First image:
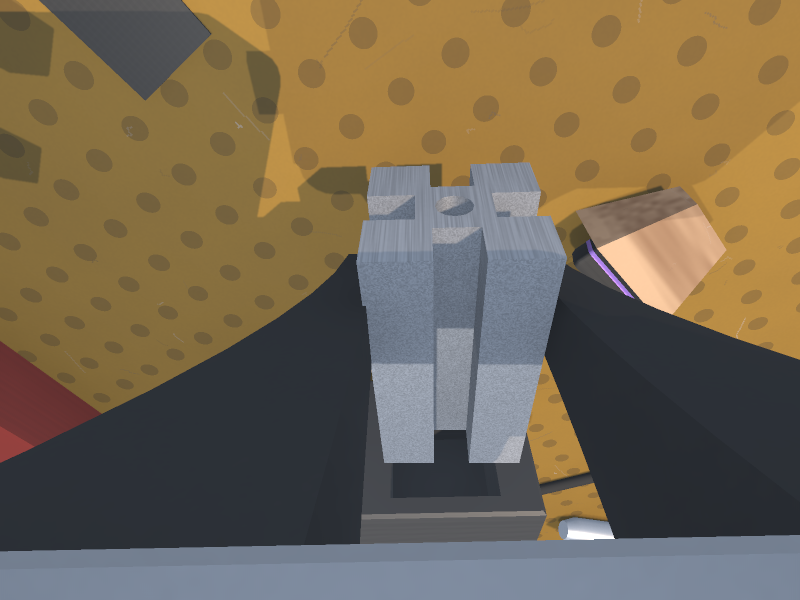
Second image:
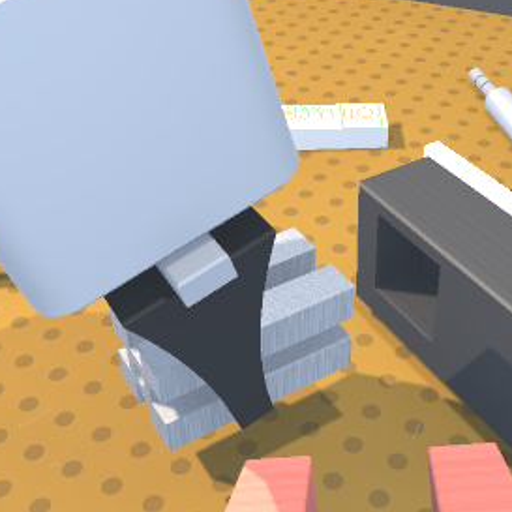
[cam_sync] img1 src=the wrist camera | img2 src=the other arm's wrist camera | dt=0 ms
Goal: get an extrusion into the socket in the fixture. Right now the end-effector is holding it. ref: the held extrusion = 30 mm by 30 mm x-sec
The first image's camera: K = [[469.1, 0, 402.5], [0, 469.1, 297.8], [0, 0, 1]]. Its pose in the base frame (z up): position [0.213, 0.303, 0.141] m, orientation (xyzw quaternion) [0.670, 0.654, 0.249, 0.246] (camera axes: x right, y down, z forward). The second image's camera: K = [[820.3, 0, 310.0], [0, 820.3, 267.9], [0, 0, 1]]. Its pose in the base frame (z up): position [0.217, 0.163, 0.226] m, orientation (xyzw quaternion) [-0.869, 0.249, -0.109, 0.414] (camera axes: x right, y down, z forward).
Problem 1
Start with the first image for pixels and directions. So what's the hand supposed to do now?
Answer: Twist the extrusion 2° counterclockwise, as seen from its tail end. Shift the extrusion 1.0 mm left and 6.8 mm farther from the camera. Then push it straight in.
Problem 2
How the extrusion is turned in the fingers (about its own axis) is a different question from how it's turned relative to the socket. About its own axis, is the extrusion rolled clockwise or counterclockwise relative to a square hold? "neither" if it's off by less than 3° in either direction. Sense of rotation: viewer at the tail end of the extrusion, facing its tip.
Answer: neither
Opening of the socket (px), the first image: (441, 447)
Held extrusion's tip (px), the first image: (448, 406)
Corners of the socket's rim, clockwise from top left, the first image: (391, 406), (485, 404), (500, 495), (390, 498)
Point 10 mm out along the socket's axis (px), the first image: (442, 428)
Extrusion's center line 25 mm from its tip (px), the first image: (450, 336)
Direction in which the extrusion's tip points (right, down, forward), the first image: [0.05, 0.75, 0.66]
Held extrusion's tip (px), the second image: (322, 296)
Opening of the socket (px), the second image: (405, 278)
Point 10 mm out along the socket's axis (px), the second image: (378, 290)
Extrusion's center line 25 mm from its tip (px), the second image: (246, 329)
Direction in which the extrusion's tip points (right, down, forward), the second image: [0.84, -0.35, 0.42]
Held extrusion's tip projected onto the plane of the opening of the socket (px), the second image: (406, 260)
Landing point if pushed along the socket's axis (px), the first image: (443, 468)
